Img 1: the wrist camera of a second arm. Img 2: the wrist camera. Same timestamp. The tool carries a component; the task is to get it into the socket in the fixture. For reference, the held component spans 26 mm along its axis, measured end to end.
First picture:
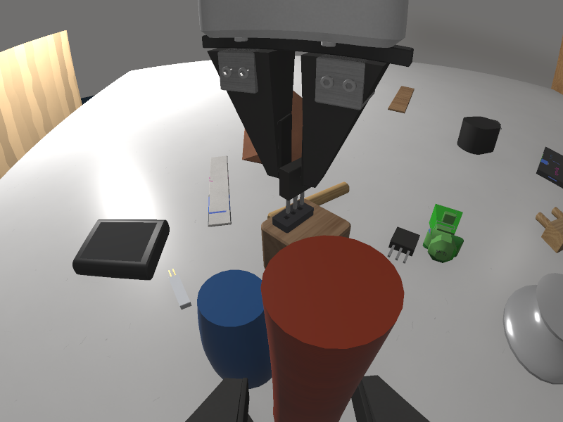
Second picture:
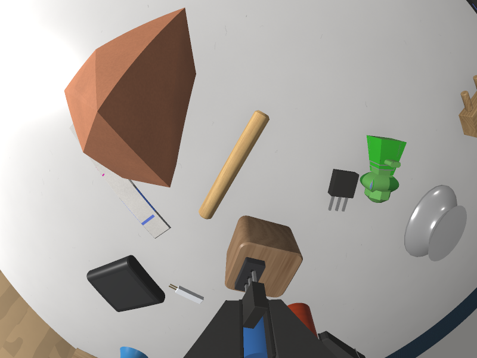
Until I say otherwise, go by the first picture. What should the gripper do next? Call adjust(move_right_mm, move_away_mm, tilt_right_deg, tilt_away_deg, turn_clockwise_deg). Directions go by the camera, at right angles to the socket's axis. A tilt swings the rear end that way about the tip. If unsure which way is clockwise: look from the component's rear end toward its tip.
adjust(-0.7, -1.2, -1, 1, -2)

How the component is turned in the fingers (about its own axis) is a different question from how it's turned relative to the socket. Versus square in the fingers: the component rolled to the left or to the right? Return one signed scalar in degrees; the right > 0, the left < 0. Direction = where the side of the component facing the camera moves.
-19
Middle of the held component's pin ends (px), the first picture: (294, 208)
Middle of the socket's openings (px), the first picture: (293, 212)
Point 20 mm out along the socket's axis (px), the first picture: (294, 179)
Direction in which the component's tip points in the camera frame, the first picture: [-0.01, 0.78, 0.63]
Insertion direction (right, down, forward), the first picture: [0.01, 0.79, 0.62]
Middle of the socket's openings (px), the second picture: (249, 278)
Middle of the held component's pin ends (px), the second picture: (250, 278)
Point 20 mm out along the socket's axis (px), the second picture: (251, 306)
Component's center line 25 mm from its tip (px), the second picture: (253, 316)
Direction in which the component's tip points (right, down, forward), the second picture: [-0.03, -0.31, 0.95]
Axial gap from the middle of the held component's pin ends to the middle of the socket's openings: 2 mm
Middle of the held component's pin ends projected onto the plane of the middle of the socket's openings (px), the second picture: (249, 276)
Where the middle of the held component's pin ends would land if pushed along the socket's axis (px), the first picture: (294, 211)
